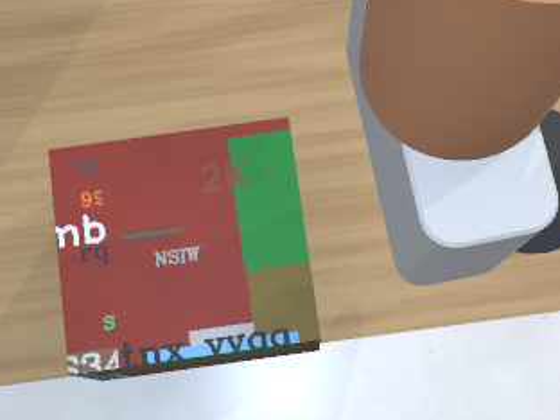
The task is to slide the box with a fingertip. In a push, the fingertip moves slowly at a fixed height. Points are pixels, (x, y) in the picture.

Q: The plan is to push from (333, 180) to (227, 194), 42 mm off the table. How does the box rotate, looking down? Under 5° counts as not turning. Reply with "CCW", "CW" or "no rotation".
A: CCW
